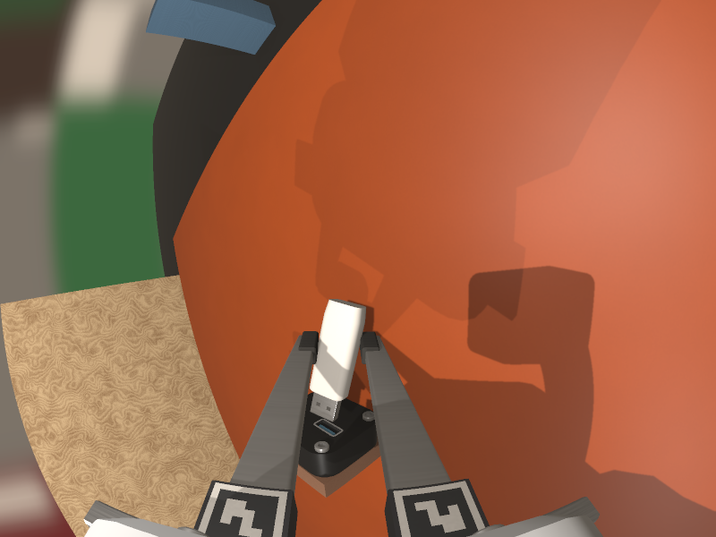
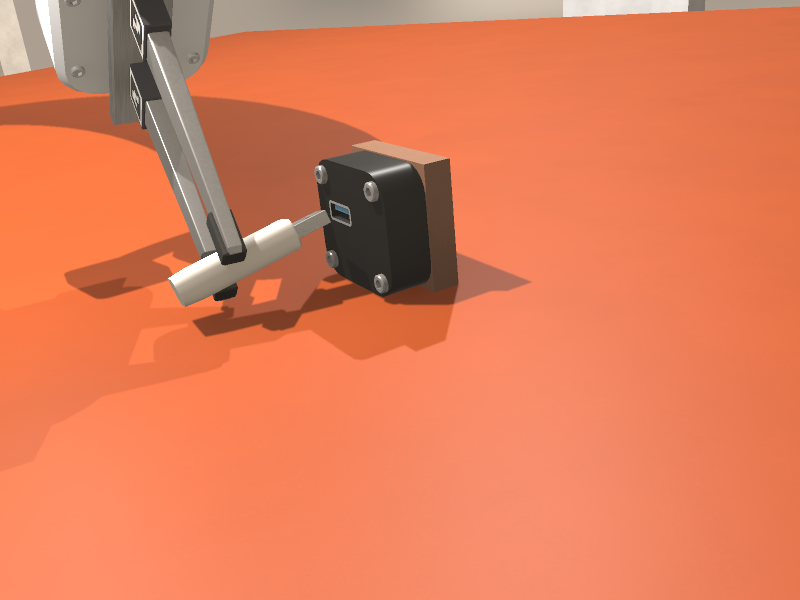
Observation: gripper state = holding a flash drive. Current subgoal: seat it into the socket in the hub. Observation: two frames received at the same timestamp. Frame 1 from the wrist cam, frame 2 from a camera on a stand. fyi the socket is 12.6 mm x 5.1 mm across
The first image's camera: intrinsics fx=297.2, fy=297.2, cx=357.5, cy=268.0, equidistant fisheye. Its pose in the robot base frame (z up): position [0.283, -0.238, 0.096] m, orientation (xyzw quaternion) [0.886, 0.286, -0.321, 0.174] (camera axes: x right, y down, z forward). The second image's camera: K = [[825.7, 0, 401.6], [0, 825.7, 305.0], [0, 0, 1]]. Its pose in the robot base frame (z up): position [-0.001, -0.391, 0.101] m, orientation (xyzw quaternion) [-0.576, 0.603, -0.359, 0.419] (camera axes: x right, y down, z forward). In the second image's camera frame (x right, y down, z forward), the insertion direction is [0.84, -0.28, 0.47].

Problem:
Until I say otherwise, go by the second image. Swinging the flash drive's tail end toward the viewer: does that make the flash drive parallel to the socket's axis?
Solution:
yes
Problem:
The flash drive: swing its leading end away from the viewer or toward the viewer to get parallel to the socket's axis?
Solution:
away
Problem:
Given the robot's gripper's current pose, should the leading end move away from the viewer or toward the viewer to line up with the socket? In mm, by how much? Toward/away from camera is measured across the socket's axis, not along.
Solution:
2 mm away
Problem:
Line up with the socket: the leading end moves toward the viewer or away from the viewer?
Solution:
away
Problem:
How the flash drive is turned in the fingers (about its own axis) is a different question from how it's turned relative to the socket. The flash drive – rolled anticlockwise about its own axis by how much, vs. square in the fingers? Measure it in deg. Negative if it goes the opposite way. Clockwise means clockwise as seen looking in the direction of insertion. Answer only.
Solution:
-27
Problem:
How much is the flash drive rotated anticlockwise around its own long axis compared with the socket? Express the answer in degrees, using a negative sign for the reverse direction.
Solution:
+17
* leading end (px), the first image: [323, 415]
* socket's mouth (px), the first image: [328, 427]
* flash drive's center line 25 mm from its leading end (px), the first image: [334, 365]
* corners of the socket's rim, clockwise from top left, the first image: [314, 423], [322, 419], [341, 430], [333, 435]
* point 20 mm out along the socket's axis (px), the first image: [324, 391]
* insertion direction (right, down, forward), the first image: [0.02, 0.99, 0.15]
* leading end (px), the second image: [323, 216]
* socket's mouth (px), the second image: [340, 213]
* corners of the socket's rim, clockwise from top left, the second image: [330, 202], [348, 209], [350, 224], [332, 216]
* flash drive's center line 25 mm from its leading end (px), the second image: [255, 251]
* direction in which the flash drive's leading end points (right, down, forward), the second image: [0.83, -0.48, 0.28]
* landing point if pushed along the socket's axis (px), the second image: [341, 211]
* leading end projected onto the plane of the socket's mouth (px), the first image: [324, 426]
